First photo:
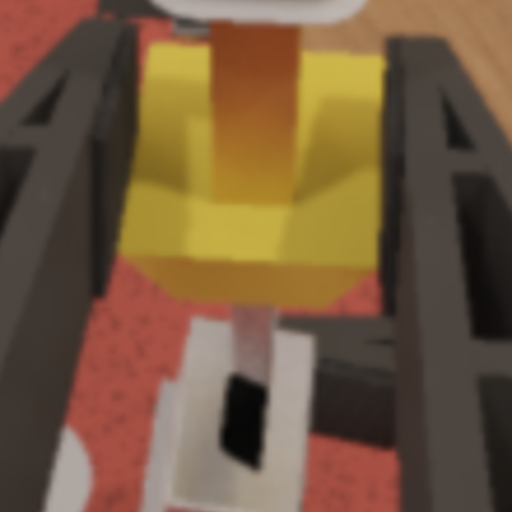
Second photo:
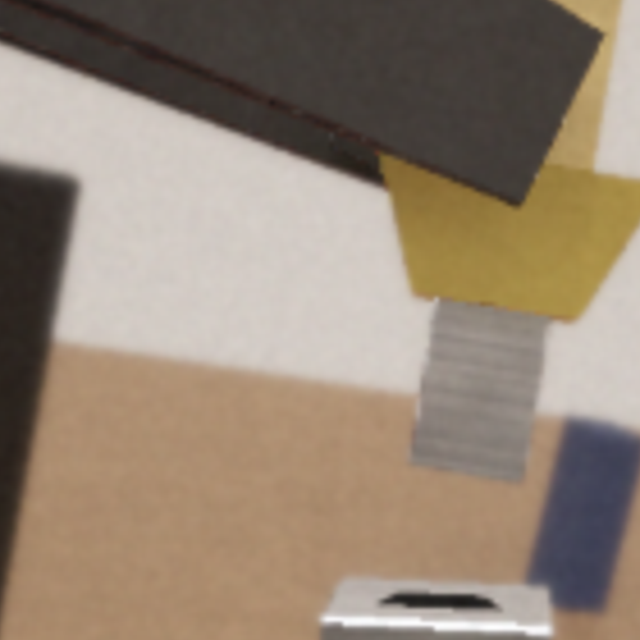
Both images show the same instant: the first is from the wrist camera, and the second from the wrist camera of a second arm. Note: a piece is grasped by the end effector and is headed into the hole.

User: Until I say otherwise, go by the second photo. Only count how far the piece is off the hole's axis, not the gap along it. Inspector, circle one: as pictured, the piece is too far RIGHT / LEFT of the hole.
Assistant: Right
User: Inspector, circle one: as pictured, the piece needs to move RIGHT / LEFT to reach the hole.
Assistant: Left
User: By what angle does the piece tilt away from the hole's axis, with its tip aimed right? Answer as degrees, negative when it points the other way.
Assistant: -7.6
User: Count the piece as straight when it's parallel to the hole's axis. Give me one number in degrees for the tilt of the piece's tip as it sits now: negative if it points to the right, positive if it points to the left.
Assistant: +7.6°
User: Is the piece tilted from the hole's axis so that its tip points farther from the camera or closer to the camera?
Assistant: closer
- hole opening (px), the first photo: (244, 414)
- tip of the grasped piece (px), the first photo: (254, 339)
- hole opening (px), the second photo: (439, 600)
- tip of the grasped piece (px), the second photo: (465, 473)
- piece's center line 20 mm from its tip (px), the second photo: (505, 239)
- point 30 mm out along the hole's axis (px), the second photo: (451, 248)
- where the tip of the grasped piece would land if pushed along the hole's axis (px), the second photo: (460, 599)
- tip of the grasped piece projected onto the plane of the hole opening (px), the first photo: (237, 395)
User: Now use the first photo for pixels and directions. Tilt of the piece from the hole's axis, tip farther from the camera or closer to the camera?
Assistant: closer
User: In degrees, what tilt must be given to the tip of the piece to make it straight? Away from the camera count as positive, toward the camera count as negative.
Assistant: +5.9°
